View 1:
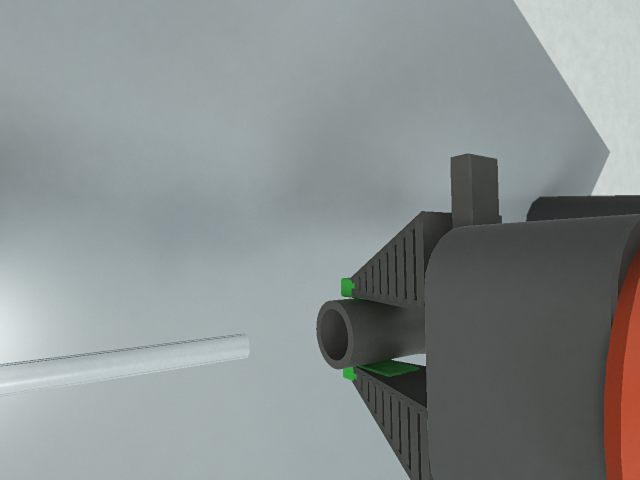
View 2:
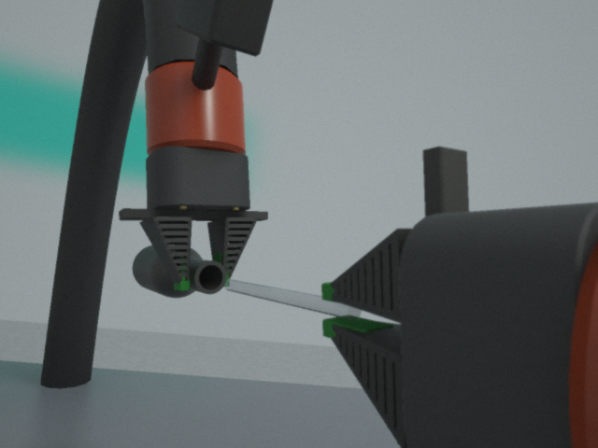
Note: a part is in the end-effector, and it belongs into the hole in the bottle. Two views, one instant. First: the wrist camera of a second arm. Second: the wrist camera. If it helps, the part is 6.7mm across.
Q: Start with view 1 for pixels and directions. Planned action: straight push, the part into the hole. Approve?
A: Yes. It's lined up and straight, so slide it straight in.
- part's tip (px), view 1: (245, 345)
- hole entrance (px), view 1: (333, 334)
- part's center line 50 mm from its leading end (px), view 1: (24, 376)
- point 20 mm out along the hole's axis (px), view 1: (274, 343)
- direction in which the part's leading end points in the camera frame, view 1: [0.85, 0.00, 0.52]
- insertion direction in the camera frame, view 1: [0.85, 0.00, 0.52]
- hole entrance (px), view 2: (211, 277)
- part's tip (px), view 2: (230, 285)
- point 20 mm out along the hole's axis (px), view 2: (224, 279)
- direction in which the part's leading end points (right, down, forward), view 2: [-0.57, 0.04, 0.82]
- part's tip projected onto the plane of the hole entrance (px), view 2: (211, 281)
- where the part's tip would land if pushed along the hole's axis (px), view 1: (329, 333)
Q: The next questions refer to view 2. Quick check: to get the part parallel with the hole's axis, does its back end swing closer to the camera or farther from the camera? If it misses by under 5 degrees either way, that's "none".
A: none
